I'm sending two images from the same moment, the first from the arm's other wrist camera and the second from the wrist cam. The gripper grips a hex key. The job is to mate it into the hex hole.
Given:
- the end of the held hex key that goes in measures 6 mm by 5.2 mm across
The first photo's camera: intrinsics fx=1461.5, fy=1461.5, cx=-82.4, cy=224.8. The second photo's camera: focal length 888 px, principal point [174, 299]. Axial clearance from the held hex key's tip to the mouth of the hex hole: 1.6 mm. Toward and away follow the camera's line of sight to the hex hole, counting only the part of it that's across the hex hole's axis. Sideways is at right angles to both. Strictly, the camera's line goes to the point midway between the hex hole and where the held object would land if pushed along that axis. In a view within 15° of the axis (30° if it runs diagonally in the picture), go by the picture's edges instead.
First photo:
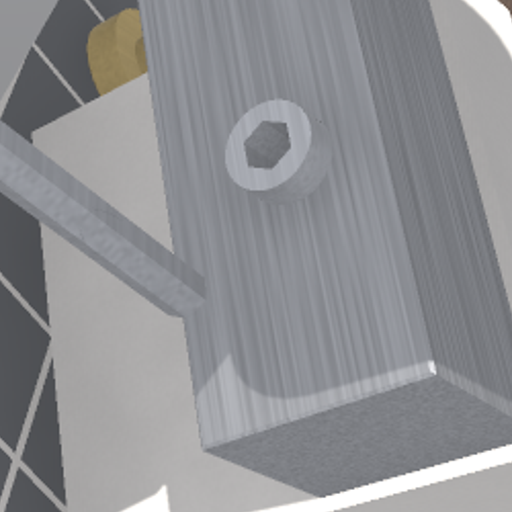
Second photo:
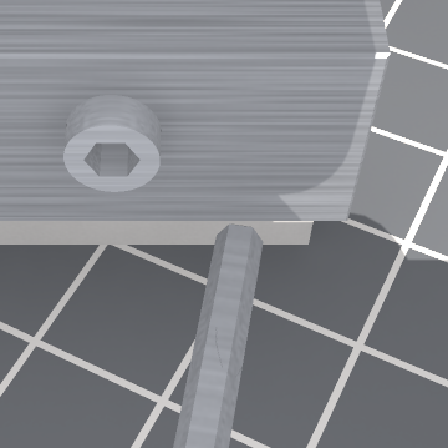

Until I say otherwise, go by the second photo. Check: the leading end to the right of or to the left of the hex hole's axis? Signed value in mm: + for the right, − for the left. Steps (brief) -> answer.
Leading end at [240, 236], hex hole at [112, 160]
Gap along the axis ≈ 1.6 mm
Pushed straight in, it lands at [239, 226]
Its miss has a component of 127.2 px to the right
Scale that way ≈ 8.15 px/mm
Offset = 127.2 / 8.15 = 15.6 mm
Final answer: +15.6
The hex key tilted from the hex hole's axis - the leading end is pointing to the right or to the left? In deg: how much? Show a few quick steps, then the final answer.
Leading end at [240, 236]
20 mm back along its center line: [214, 372]
If it were straight, that would be at [247, 373]
The difference has a component of 32.4 px to the left
At about 8.69 px/mm, that's 32.4 / 8.69 = 3.7 mm
Its tail end leans asin(3.7 / 20) = 11° that way, so its leading end points to the right
Final answer: Right, 11°
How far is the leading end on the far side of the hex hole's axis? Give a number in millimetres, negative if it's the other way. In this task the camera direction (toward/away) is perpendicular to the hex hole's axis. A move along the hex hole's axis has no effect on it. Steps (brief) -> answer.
The second photo: leading end at [240, 236], hex hole at [112, 160]
The first photo: leading end at [188, 298], hex hole at [267, 144]
Let g be the gap along the axis, d the offset away from the second photo's camera, and s the offset to the right in the second photo
s ≈ 15.6 mm
In the second photo it looks 8.5 mm out along the axis: 0.73 g + 0.68 d - 0.07 s = 8.5
In the first photo it looks 19.3 mm across the axis (down is positive): 0.8 d + 0.6 s = 19.3
Solving: g = 1.6 mm, d = 12.4 mm
Final answer: +12.4
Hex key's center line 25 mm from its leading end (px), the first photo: [46, 191]
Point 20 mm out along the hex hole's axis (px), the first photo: [166, 77]
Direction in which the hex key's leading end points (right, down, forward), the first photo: [0.70, 0.48, 0.54]
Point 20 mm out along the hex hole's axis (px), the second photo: [104, 302]
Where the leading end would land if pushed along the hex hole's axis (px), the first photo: [196, 302]
